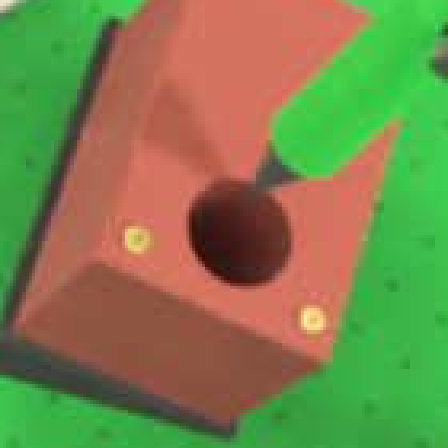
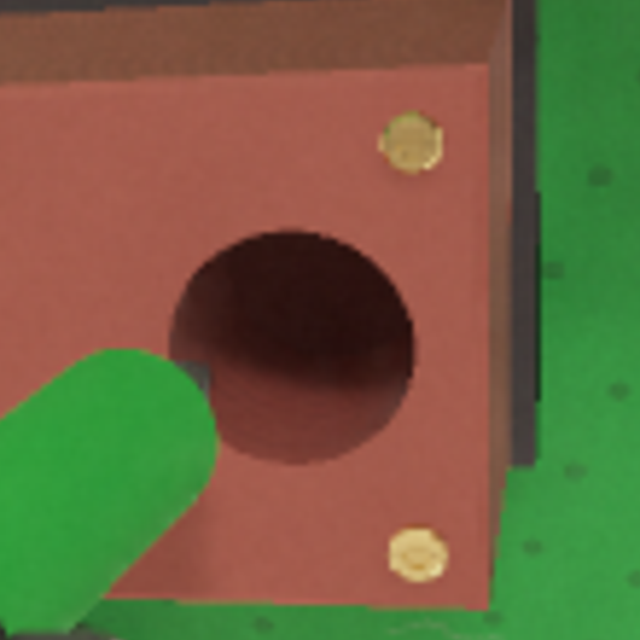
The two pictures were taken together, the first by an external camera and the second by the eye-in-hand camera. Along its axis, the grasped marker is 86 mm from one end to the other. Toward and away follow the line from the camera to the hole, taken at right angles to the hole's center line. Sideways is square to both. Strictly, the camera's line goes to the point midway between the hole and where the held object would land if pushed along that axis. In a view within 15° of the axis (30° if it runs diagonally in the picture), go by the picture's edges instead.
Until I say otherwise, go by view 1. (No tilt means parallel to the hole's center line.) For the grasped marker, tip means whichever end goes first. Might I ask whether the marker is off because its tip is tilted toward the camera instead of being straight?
Yes
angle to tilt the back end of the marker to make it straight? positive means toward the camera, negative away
+7°
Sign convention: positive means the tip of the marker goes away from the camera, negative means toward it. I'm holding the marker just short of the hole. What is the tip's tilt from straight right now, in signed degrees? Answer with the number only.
-7
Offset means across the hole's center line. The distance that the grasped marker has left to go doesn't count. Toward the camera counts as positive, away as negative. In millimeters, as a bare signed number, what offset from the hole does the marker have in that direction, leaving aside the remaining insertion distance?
-5
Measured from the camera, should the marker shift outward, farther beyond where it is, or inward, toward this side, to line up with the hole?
Inward
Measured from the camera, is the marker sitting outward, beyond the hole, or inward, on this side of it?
Outward
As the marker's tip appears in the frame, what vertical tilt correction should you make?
Tip tilted up
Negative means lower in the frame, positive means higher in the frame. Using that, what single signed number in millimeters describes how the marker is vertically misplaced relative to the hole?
+4 mm
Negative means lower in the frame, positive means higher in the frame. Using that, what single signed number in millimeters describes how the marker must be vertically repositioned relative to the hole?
-4 mm
